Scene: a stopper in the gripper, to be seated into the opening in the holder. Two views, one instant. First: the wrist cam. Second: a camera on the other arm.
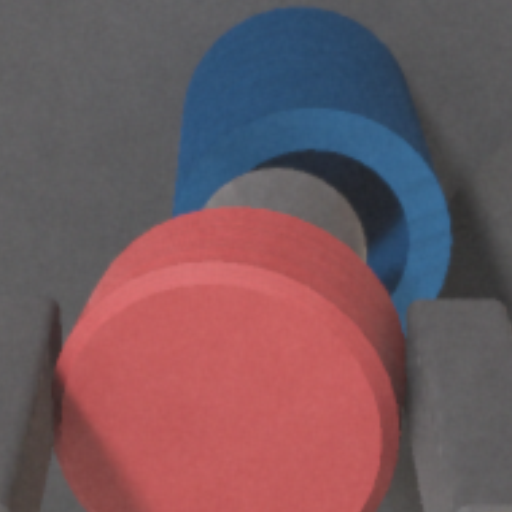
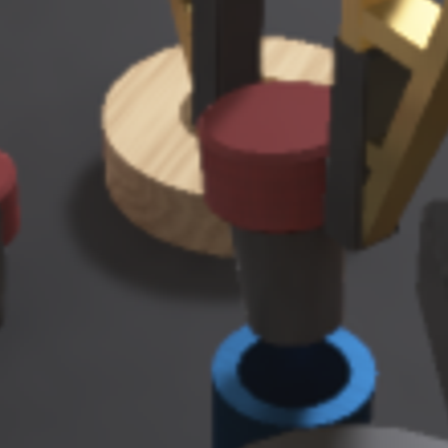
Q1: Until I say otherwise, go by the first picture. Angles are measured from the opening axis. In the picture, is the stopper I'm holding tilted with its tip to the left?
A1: No

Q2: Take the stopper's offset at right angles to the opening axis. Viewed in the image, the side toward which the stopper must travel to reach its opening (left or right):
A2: Right

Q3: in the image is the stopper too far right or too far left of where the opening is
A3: too far left

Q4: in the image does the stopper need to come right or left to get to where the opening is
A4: right

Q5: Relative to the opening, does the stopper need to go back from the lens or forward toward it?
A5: Back from the lens, 2.2 mm.

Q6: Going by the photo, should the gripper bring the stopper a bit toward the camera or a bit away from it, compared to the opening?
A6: A bit away from the camera, 2.2 mm.
